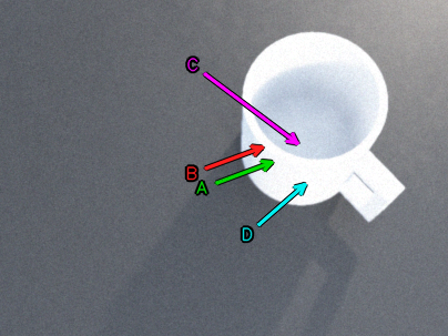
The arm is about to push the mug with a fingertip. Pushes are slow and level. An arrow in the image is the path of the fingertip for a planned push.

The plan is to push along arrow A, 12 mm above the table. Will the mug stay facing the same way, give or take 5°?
Yes.
